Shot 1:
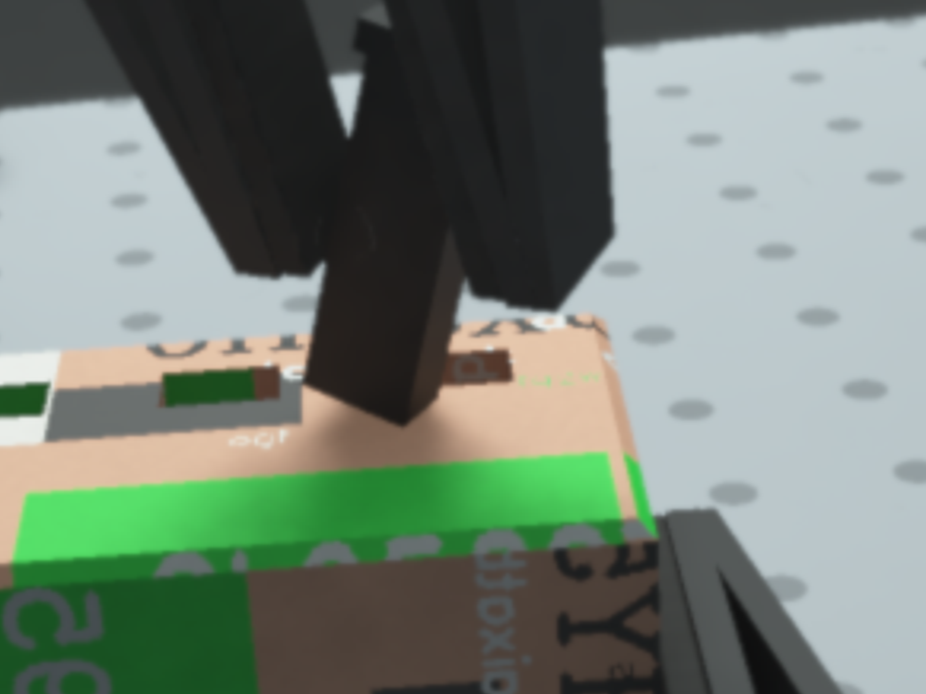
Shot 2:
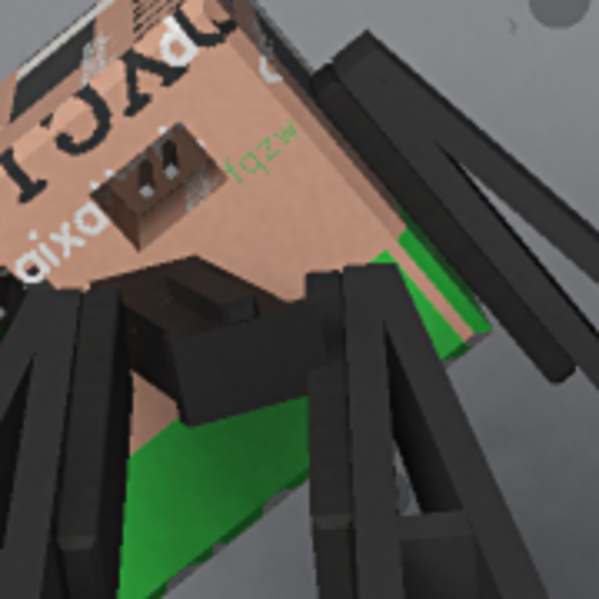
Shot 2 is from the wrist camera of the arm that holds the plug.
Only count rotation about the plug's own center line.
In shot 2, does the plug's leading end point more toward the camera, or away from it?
away

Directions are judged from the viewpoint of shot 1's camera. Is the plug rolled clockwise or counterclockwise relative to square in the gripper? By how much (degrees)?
6.8 degrees counterclockwise
